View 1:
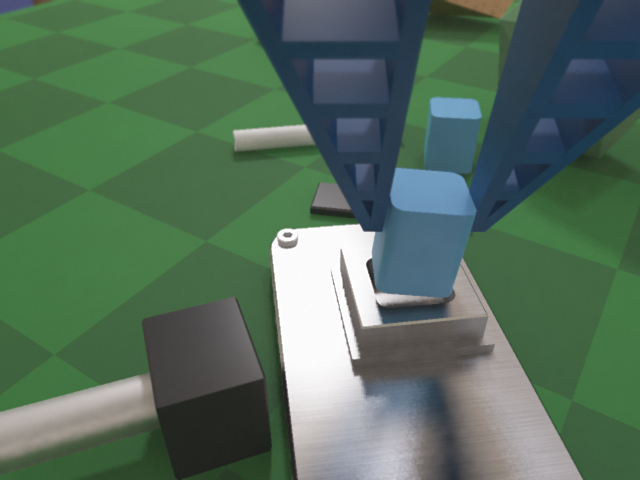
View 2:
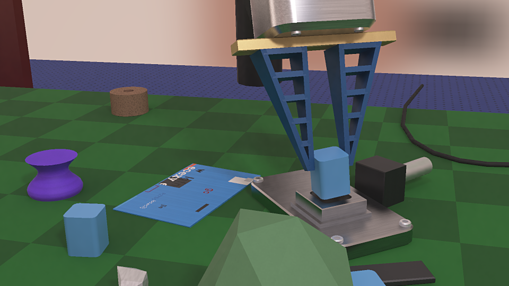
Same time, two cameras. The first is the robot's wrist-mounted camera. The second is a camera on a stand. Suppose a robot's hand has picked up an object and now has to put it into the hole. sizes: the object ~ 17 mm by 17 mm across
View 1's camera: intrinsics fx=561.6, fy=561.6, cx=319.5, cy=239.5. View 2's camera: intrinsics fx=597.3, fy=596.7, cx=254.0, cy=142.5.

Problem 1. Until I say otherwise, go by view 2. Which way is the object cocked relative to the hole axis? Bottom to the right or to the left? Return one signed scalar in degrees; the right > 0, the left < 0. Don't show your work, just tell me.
5

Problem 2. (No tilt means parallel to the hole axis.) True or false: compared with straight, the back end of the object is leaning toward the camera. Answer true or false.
true

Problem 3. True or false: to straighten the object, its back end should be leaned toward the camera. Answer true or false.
false

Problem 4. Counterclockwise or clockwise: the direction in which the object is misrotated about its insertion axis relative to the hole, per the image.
clockwise

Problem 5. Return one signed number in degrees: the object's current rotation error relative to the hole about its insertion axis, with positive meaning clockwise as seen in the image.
8
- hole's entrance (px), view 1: [409, 278]
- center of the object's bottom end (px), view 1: [410, 270]
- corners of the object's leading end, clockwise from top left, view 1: [370, 245], [440, 250], [453, 298], [376, 293]
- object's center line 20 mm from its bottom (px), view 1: [428, 196]
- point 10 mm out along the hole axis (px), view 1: [413, 244]
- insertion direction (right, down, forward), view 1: [0.00, 0.80, 0.60]
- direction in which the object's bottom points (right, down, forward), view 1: [-0.09, 0.80, 0.59]
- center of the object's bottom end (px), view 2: [330, 190]
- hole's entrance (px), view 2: [330, 194]
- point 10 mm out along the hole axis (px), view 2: [331, 177]
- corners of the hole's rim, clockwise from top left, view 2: [307, 192], [335, 186], [354, 197], [325, 204]
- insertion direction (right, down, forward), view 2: [0.01, 0.95, 0.31]
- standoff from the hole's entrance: 2.4 mm
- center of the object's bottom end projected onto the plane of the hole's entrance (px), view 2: [330, 194]
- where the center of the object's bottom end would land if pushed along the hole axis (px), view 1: [409, 278]
